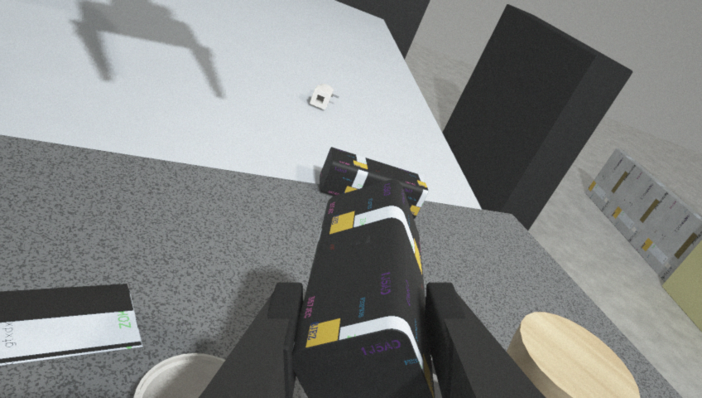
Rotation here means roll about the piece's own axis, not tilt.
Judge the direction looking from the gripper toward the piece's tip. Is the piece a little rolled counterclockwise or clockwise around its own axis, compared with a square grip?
counterclockwise
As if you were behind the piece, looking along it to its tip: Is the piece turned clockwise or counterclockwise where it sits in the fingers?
counterclockwise
